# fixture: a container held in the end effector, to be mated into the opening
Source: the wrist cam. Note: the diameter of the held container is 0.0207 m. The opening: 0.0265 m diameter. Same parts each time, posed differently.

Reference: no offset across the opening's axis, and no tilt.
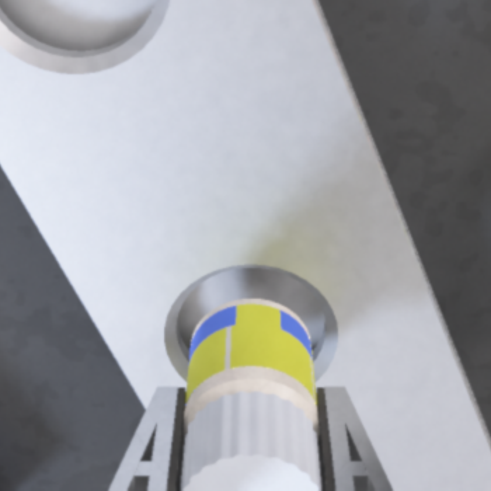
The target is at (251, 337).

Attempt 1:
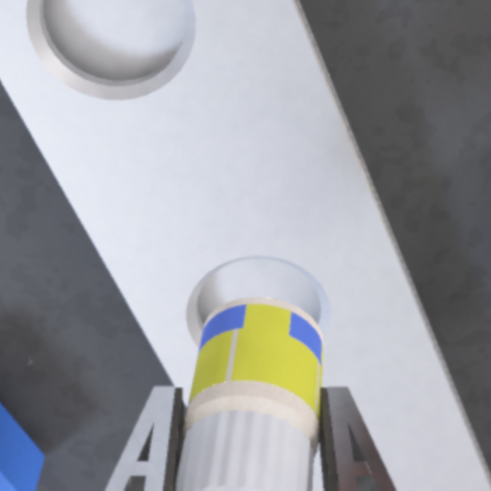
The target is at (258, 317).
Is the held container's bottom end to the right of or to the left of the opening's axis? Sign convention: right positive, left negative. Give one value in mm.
1.0

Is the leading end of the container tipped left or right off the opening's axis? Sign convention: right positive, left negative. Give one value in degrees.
6.1

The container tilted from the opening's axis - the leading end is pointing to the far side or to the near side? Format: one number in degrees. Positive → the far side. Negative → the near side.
-10.0

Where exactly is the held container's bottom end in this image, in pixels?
(263, 331)

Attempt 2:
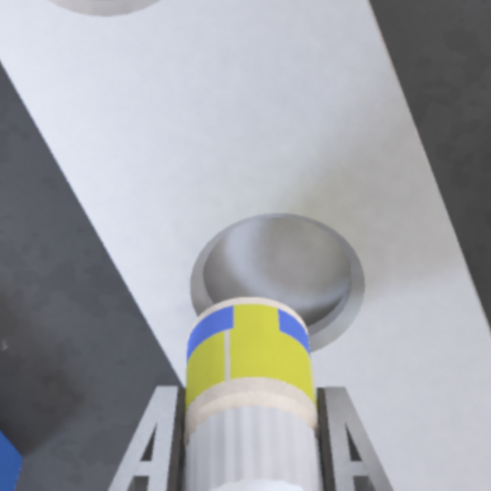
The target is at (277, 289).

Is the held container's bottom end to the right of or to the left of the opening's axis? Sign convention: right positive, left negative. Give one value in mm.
-5.3

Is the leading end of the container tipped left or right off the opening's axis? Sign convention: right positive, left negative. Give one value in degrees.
-1.8

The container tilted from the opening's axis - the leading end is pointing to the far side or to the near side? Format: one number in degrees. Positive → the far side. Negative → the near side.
-7.6

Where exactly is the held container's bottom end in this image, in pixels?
(247, 333)

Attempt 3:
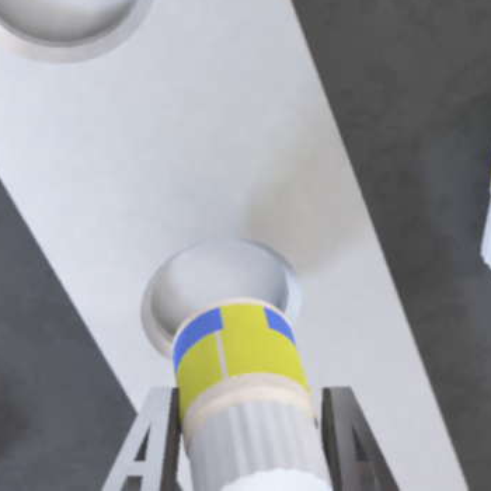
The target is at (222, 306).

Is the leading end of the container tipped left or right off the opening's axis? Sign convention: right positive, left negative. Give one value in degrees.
1.1

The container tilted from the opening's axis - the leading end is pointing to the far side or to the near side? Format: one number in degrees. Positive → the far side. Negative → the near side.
-4.9

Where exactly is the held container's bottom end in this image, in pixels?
(230, 335)

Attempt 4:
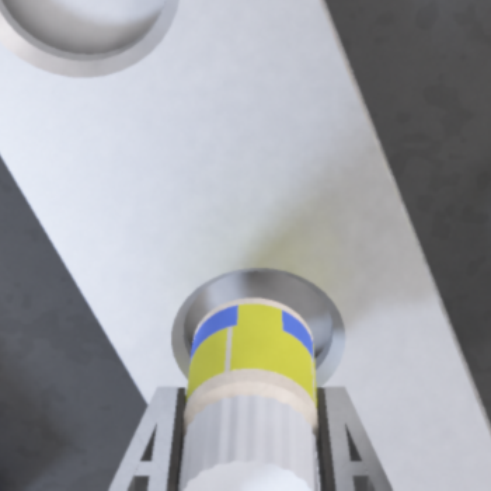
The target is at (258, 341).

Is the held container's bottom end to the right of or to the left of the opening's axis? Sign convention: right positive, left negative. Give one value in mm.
-0.8

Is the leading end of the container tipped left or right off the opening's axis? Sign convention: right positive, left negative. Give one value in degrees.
1.4

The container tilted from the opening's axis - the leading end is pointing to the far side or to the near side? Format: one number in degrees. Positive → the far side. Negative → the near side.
-1.9

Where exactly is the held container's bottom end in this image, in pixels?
(253, 338)

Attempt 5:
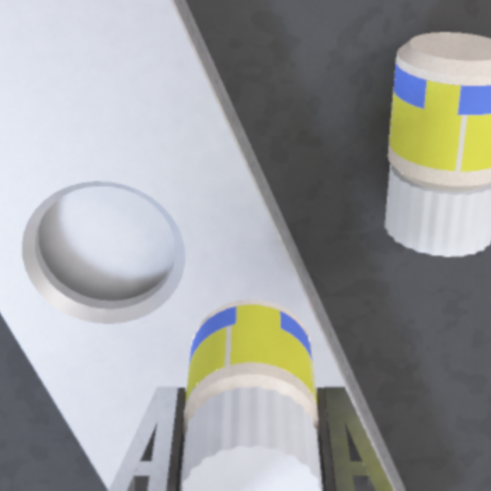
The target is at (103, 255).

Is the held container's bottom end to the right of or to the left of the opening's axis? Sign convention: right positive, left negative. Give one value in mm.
28.6

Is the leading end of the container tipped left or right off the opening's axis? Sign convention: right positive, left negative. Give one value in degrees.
0.0

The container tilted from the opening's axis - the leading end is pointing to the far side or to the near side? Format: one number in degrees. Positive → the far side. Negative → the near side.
0.0

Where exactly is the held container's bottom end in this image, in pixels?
(251, 343)

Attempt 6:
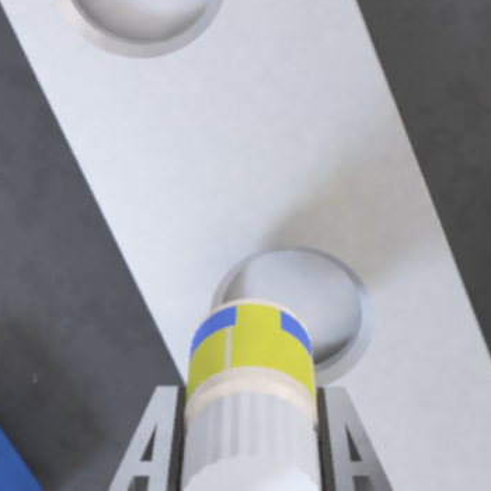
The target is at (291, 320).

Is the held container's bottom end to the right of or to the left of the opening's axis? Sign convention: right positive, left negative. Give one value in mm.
-7.1

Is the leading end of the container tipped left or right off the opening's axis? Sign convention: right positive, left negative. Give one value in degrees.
-2.7

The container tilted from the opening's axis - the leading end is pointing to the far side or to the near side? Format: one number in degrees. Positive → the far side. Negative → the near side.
-7.7

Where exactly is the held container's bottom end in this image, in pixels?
(251, 340)

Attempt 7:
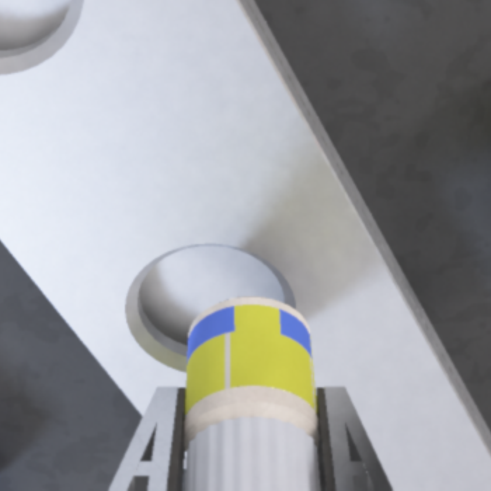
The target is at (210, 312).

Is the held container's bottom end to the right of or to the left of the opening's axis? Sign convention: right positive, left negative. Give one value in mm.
6.8

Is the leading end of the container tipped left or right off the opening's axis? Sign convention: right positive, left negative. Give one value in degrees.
-1.0

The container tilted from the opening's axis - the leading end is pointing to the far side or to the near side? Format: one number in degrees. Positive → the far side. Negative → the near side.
-9.2

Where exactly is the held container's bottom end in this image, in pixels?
(249, 328)
